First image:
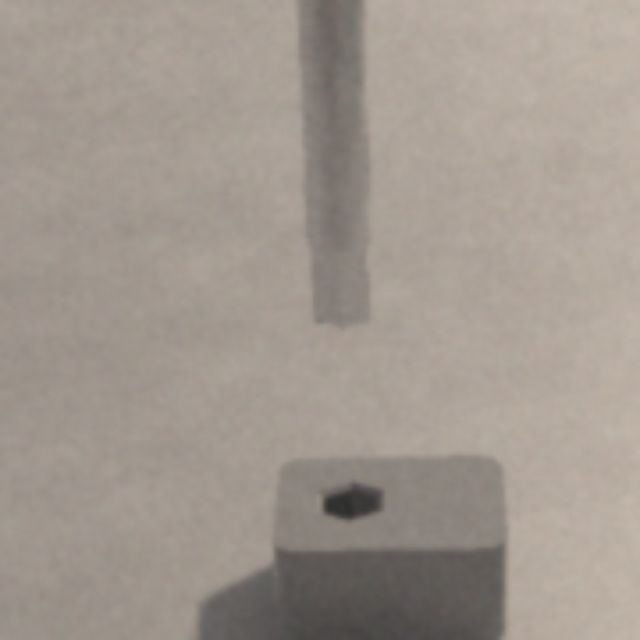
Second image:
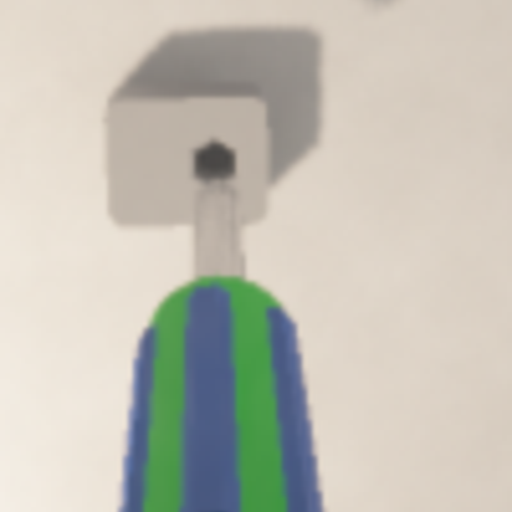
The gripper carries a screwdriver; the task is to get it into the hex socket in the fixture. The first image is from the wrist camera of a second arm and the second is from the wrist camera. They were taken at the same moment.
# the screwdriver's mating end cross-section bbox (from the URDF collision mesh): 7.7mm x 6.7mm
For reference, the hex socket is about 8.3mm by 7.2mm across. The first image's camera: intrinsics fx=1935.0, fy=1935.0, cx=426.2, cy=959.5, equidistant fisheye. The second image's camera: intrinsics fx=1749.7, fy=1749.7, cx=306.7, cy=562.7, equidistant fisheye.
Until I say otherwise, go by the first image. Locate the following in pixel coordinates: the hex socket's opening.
(350, 500)
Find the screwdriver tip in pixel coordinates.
(342, 317)
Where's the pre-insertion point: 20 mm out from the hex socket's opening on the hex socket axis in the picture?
(345, 359)
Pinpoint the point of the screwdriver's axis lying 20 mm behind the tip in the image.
(337, 161)
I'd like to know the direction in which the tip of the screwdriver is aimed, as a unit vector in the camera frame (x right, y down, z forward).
[0.01, 0.73, 0.69]
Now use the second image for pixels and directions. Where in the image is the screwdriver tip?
(217, 200)
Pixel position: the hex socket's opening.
(215, 163)
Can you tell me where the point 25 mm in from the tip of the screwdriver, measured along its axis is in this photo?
(218, 243)
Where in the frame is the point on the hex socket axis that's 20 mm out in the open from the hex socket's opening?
(215, 191)
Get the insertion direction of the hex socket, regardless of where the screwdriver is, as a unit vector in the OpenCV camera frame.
[-0.05, -0.45, 0.89]
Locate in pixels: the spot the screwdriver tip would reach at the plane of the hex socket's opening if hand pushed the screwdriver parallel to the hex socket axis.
(216, 162)
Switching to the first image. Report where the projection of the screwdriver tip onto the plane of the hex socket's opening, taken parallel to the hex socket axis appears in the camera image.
(348, 501)
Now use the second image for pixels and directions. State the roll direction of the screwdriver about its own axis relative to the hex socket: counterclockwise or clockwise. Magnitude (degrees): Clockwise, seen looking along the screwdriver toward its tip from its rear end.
Hard to tell from this view: somewhere between 11.0 deg clockwise and 17.0 deg counterclockwise. I'd look again from closer, or from another side.
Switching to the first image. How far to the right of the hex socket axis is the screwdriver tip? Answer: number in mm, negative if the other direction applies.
0
